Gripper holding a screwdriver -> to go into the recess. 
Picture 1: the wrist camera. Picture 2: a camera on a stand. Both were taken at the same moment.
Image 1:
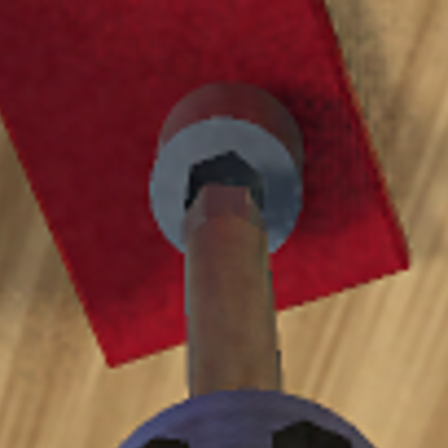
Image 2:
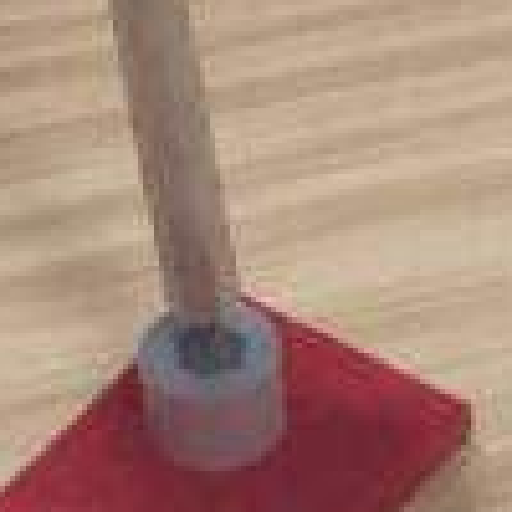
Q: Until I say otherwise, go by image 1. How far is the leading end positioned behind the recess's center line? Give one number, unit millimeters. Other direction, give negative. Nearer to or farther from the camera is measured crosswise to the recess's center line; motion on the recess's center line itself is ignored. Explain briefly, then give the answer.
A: Image 1: leading end at (224,219), recess at (225,194)
Image 2: leading end at (204,305), recess at (209,349)
Let g be the gap along the axis, d the offset away from image 1's camera, and s the offset to the right in image 1
s ≈ 0.2 mm
In image 1 it looks 2.2 mm out along the axis: 0.35 g + 0.94 d = 2.2
In image 2 it looks 4.4 mm out along the axis: 0.71 g + 0.24 d + 0.66 s = 4.4
Solving: g = 6.0 mm, d = 0.1 mm
=> 0.1
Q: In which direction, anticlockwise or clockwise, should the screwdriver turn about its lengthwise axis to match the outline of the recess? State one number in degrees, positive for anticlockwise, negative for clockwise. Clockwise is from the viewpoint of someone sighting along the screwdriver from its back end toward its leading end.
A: 22
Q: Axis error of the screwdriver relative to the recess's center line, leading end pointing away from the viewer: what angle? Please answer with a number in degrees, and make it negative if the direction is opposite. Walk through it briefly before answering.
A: Leading end at (224,219)
30 mm back along its center line: (232,344)
If it were straight, that would be at (204,355)
The difference has a component of 14.4 px toward the viewer
At about 11.43 px/mm, that's 14.4 / 11.43 = 1.3 mm
Its back end leans asin(1.3 / 30) = 2° that way, so its leading end points away from the viewer
=> 2
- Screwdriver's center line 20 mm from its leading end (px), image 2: (176,155)
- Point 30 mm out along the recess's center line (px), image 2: (187,132)
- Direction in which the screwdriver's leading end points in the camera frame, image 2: [0.14, 0.77, 0.63]
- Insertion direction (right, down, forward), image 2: [0.07, 0.74, 0.67]
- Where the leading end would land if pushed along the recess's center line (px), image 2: (209,347)
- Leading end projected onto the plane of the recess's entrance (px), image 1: (227,195)
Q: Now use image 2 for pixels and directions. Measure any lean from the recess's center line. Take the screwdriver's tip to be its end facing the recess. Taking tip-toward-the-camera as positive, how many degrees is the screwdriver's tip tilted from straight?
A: 3 degrees
